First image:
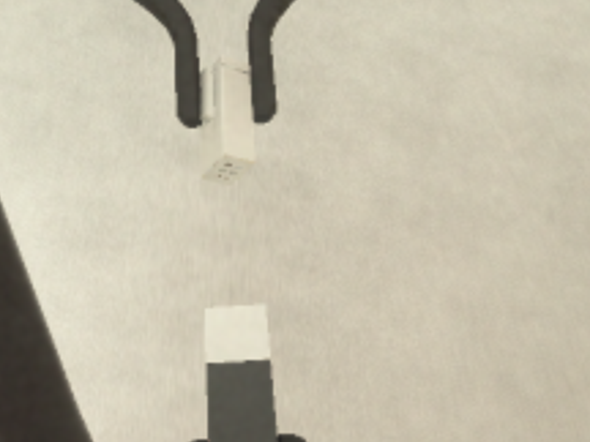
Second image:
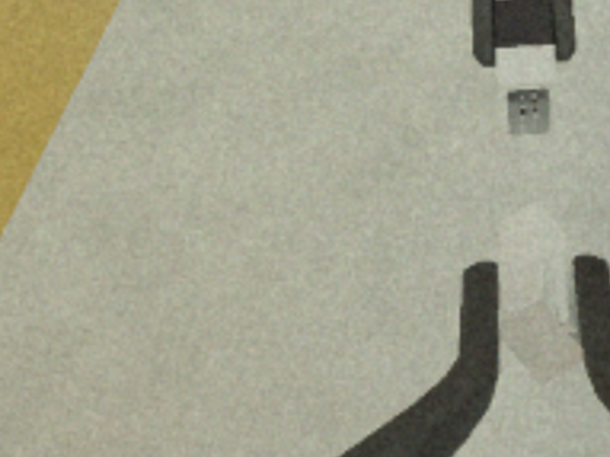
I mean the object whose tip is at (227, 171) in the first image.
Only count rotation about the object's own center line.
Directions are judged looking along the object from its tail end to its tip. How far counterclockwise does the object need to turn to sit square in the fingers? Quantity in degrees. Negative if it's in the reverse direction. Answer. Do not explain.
-31

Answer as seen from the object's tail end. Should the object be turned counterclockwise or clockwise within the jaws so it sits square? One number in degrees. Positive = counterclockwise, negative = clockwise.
-31
